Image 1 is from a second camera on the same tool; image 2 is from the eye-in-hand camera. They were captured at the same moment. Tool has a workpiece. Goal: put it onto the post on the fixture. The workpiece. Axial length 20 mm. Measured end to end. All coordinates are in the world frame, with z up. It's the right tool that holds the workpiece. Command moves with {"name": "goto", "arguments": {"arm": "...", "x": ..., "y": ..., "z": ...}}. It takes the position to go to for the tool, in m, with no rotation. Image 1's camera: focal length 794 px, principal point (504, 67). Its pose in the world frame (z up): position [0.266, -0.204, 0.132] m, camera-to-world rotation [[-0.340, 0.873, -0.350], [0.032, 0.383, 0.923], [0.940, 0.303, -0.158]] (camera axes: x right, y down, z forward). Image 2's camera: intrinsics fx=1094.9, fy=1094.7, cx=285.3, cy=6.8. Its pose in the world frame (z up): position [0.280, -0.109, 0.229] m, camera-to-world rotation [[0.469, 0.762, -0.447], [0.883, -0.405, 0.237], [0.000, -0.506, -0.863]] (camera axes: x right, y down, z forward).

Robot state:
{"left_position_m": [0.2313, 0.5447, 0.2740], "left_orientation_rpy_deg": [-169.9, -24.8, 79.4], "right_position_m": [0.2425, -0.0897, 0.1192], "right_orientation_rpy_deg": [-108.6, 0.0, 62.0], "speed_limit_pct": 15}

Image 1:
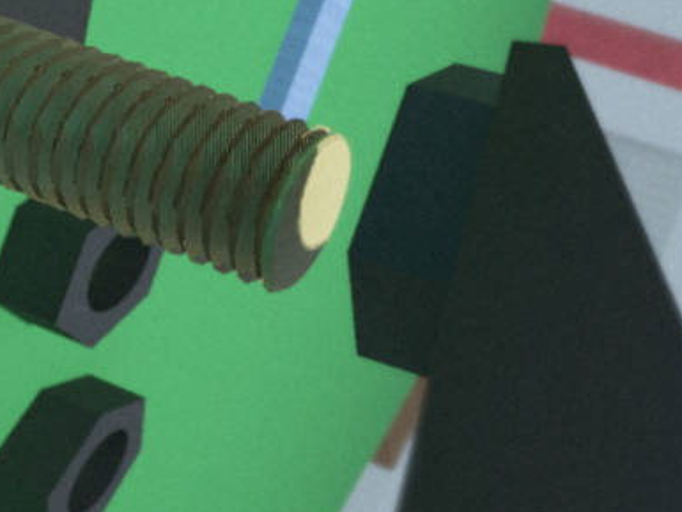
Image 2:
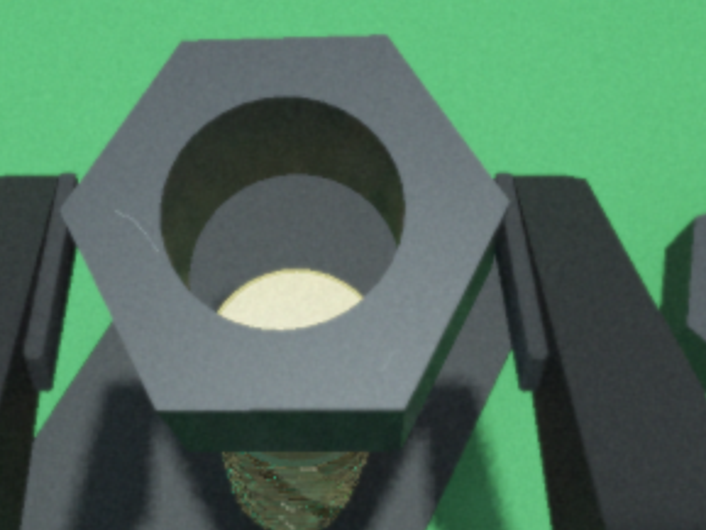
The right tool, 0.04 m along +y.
{"name": "goto", "arguments": {"arm": "right", "x": 0.2425, "y": -0.0497, "z": 0.1192}}
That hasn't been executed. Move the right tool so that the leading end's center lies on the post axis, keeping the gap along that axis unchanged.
{"name": "goto", "arguments": {"arm": "right", "x": 0.2493, "y": -0.0930, "z": 0.1192}}
